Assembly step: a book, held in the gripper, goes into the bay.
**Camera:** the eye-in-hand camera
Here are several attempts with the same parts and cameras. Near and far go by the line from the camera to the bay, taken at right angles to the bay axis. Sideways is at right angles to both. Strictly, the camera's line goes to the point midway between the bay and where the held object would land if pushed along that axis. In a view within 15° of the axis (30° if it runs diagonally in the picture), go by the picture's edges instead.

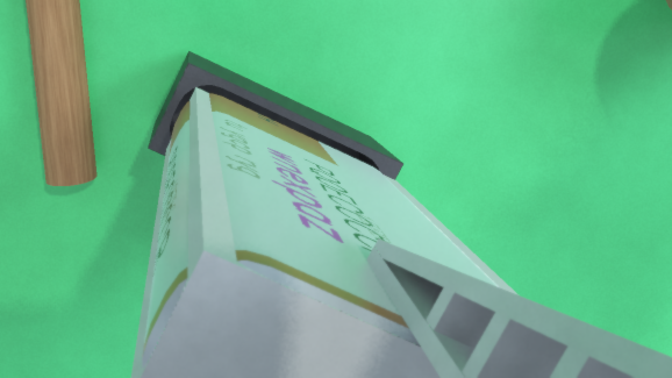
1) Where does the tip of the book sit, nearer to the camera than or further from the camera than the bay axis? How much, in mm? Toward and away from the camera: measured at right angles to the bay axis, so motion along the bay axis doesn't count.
0.0 mm

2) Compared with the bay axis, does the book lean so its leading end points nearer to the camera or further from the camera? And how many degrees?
0 degrees

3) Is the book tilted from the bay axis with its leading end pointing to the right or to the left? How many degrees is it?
0 degrees

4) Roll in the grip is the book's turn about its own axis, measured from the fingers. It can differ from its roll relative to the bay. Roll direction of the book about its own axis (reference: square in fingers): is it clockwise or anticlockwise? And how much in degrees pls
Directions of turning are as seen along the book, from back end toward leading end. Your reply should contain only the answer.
0 degrees

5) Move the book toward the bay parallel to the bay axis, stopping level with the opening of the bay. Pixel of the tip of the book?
[276, 156]

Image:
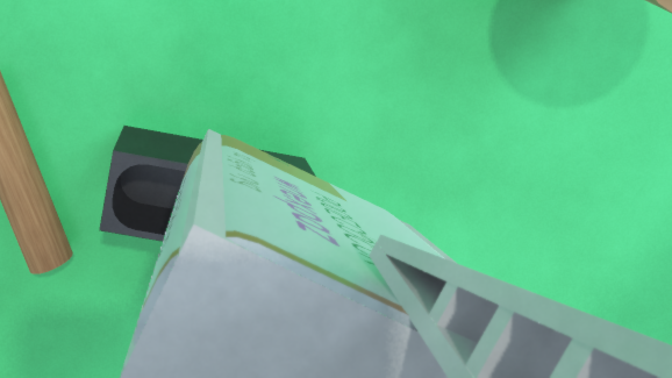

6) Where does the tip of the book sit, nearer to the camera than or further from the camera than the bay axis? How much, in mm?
7.4 mm nearer

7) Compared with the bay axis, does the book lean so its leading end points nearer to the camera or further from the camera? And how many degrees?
9 degrees further

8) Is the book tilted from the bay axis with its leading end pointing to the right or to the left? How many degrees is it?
0 degrees

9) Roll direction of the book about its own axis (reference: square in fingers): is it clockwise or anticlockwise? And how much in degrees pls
0 degrees

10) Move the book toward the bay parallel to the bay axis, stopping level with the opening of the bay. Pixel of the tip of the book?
[278, 173]

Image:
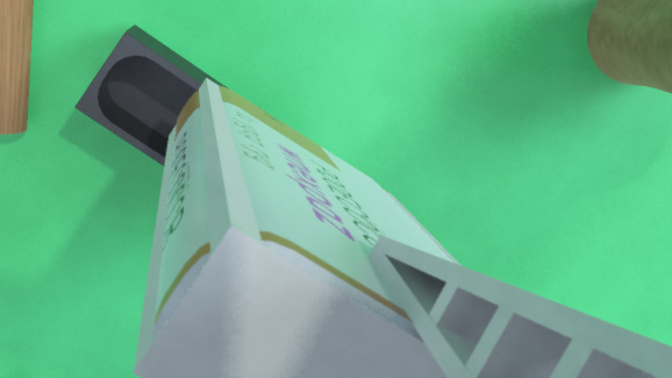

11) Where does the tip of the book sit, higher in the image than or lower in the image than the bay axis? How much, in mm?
4.9 mm lower

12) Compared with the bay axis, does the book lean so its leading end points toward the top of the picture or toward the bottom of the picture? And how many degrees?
0 degrees

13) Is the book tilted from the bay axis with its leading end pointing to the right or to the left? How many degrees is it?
0 degrees

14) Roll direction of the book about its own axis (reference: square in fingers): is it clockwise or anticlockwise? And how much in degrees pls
7 degrees clockwise

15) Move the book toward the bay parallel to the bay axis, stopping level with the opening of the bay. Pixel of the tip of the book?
[271, 148]

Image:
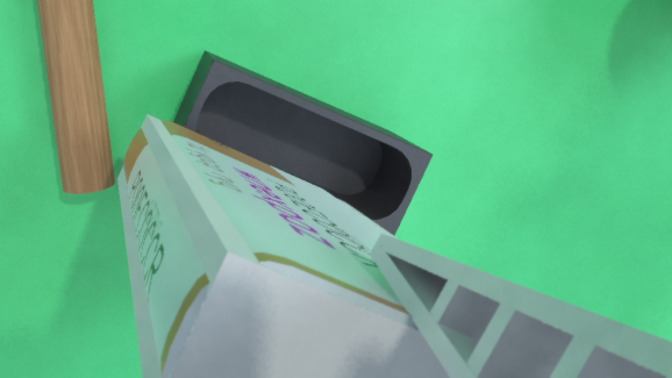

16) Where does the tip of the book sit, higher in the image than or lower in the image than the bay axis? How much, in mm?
10.1 mm lower

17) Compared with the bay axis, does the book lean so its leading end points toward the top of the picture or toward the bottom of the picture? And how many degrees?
2 degrees down

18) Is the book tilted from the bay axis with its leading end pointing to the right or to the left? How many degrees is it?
5 degrees left

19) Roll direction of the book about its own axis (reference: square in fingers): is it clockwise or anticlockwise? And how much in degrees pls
0 degrees

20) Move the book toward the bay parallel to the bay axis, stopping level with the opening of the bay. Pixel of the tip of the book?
[231, 185]

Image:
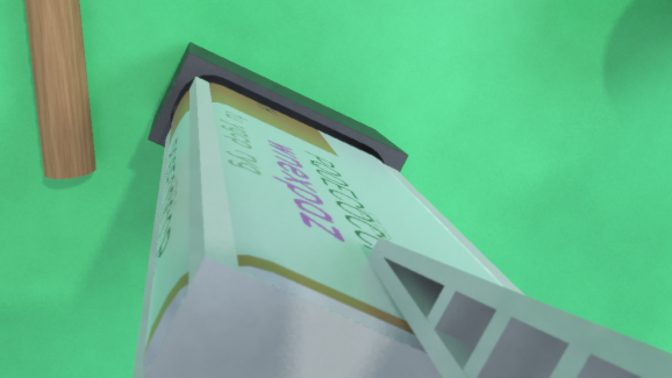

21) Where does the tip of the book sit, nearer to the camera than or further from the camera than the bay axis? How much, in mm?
0.1 mm further

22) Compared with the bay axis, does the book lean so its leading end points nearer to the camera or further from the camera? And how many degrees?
2 degrees nearer

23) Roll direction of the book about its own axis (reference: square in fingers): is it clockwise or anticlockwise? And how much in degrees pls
0 degrees

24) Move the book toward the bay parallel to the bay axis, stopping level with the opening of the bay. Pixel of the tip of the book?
[278, 148]
